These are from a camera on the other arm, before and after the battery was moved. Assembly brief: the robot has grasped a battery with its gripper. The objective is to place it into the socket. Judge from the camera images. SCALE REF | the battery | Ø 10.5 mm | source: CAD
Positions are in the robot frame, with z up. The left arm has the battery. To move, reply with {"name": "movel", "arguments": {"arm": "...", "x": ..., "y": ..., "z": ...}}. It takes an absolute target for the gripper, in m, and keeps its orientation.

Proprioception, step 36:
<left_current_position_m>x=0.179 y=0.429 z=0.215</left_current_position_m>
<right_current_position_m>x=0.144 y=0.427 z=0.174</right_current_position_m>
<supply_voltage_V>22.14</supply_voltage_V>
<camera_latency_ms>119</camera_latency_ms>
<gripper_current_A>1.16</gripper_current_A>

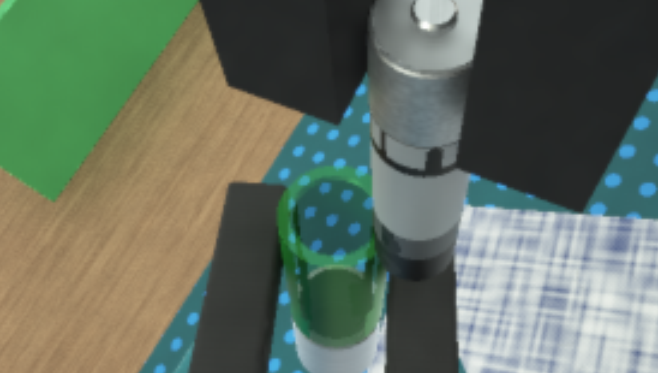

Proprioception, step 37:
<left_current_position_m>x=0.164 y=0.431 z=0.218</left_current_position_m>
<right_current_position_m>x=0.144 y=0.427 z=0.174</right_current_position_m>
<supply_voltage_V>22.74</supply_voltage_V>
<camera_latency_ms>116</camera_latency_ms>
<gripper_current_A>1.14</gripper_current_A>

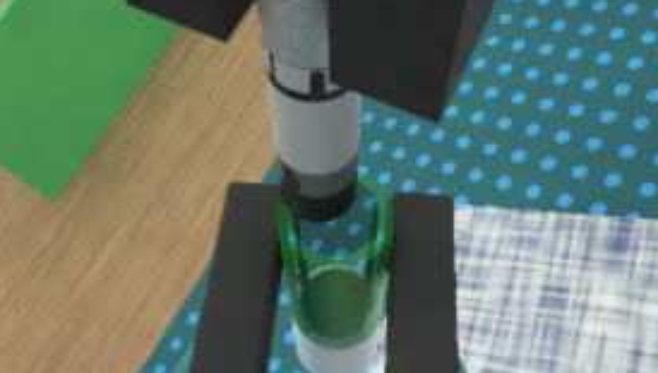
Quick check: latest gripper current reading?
1.14 A

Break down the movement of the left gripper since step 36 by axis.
x=-0.015 y=0.002 z=0.003
